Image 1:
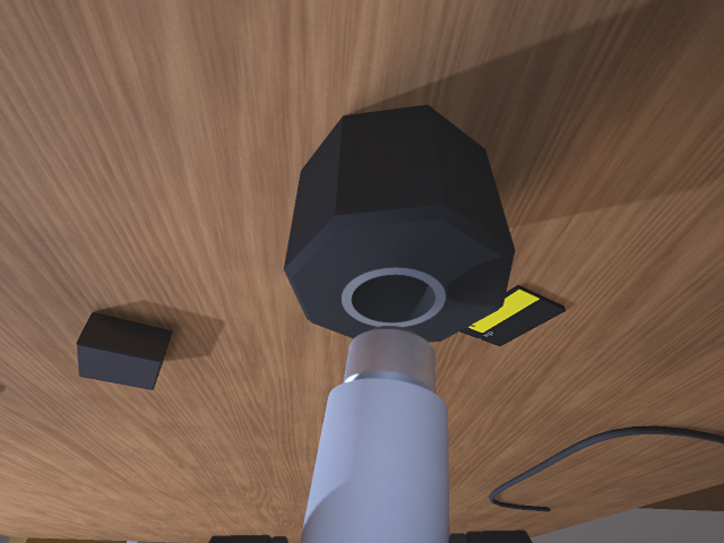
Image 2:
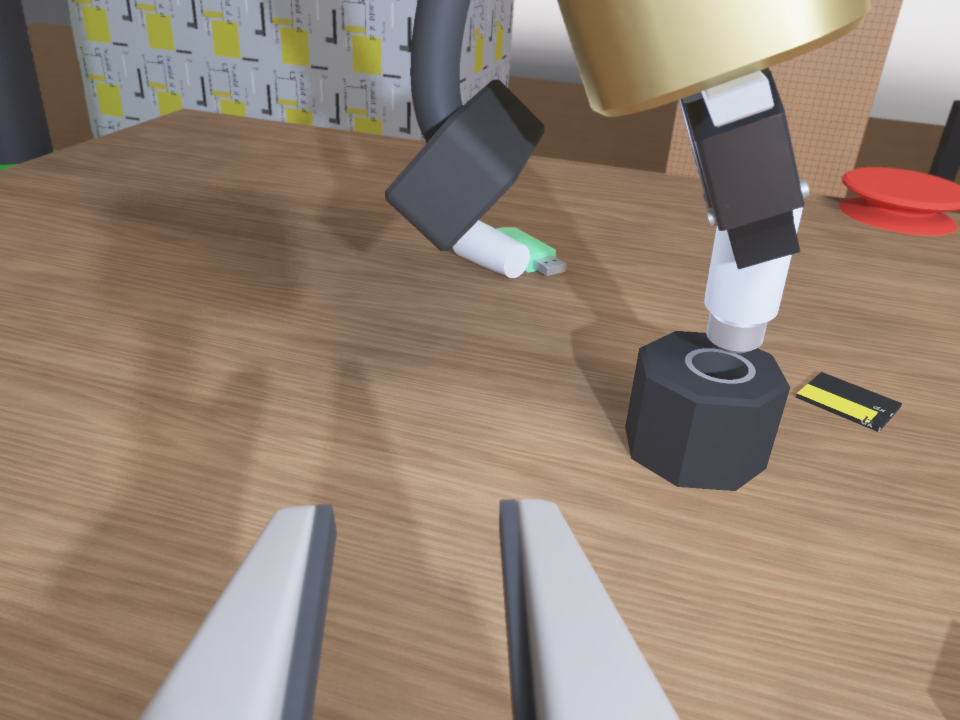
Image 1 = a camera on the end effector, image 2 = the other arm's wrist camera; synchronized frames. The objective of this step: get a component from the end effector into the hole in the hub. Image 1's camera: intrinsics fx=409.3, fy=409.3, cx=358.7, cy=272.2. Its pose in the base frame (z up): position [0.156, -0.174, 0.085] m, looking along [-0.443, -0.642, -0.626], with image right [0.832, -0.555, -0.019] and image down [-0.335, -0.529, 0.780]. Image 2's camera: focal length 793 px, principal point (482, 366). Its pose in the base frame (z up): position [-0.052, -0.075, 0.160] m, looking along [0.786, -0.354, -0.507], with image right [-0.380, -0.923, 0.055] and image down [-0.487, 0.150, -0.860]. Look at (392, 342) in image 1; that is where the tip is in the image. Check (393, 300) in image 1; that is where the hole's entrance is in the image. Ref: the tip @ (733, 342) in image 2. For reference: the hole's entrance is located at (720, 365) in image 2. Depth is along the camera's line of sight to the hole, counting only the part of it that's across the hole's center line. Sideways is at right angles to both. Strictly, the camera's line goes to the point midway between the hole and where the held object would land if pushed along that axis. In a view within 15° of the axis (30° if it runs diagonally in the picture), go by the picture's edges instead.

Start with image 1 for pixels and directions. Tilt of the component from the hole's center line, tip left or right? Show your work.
Tip at (392, 342)
30 mm back along its center line: (378, 504)
If it were straight, that would be at (399, 508)
The difference has a component of 20.5 px left
At about 6.3 px/mm, that's 20.5 / 6.3 = 3.3 mm
Its tail end leans asin(3.3 / 30) = 6° that way, so its tip points right
So: Right

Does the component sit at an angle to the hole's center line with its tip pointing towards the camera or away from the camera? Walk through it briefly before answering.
Tip at (392, 342)
30 mm back along its center line: (378, 504)
If it were straight, that would be at (399, 508)
The difference has a component of 2.1 px towards the camera
At about 1.16 px/mm, that's 2.1 / 1.16 = 1.8 mm
Its tail end leans asin(1.8 / 30) = 3° that way, so its tip points away from the camera
So: Away

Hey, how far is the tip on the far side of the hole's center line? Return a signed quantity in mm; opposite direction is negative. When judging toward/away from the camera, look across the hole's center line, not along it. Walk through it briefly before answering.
Image 1: tip at (392, 342), hole at (393, 300)
Image 2: tip at (733, 342), hole at (720, 365)
Let g be the gap along the axis, d the offset away from image 1's camera, and s the offset to the right in image 1
s ≈ -0.4 mm
In image 1 it looks 8.7 mm out along the axis: 0.82 g + 0.57 d = 8.7
In image 2 it looks 2.3 mm across the axis (right is positive): 0.97 d - 0.25 s = 2.3
Solving: g = 9.0 mm, d = 2.3 mm
So: 2.3

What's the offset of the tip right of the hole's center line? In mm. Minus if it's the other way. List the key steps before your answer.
Tip at (392, 342), hole at (393, 300)
Gap along the axis ≈ 9.0 mm
Pushed straight in, it lands at (391, 306)
Its miss has a component of 1.8 px left
Scale that way ≈ 4.61 px/mm
Offset = 1.8 / 4.61 = 0.4 mm
So: -0.4

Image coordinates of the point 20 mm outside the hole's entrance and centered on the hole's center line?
(396, 389)

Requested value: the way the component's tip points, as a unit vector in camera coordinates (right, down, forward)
[0.13, -0.74, 0.66]

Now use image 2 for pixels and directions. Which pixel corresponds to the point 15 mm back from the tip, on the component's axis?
(741, 302)

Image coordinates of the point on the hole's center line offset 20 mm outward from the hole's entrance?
(733, 310)

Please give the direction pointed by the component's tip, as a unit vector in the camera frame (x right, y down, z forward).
[0.02, 0.81, 0.59]

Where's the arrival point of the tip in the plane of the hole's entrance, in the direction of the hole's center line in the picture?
(727, 366)
